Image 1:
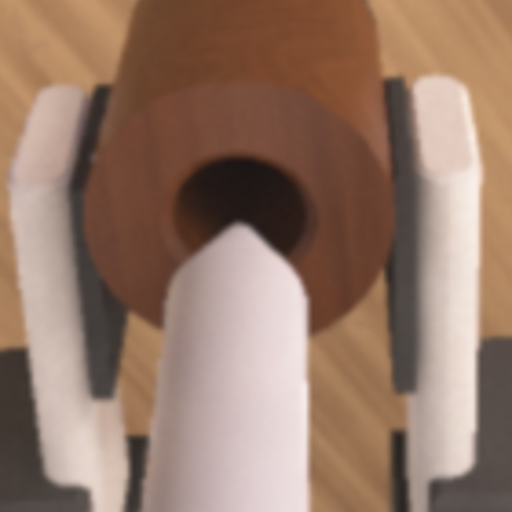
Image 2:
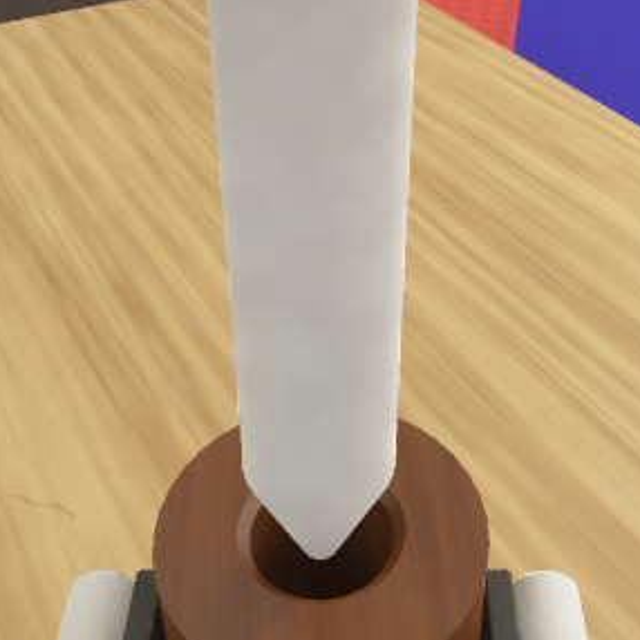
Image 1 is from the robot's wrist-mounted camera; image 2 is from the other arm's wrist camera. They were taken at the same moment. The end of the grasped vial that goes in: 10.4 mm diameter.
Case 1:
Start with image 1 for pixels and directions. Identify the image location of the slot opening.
(239, 221)
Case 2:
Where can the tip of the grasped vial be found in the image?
(239, 239)
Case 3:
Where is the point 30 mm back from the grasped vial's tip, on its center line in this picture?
(226, 485)
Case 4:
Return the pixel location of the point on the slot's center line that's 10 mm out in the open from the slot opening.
(233, 289)
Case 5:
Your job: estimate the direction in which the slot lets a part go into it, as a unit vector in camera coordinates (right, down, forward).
[0.01, -0.41, 0.91]
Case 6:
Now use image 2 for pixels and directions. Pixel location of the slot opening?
(321, 527)
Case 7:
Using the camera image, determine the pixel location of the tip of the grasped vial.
(320, 543)
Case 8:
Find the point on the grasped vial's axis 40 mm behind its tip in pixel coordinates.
(313, 53)
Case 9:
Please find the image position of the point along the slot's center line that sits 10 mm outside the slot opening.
(318, 435)
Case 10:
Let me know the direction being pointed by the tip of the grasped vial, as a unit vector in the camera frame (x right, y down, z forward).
[-0.01, 0.84, 0.55]
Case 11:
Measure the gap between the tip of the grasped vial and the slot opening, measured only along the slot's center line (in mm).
0.2 mm
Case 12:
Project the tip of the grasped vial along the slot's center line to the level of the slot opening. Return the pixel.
(320, 545)
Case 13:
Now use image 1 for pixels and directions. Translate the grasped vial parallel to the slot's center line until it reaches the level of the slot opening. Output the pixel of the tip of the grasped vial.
(239, 238)
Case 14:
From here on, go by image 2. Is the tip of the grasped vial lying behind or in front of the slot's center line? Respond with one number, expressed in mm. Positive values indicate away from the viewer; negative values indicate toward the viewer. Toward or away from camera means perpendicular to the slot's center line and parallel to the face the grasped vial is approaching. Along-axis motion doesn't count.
-1.5
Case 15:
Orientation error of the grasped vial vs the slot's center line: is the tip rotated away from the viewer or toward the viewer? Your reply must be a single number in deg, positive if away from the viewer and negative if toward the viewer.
0
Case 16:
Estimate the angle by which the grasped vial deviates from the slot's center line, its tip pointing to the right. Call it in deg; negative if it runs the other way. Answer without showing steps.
-1
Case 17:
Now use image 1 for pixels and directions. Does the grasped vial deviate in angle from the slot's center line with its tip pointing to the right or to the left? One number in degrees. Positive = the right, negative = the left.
-1
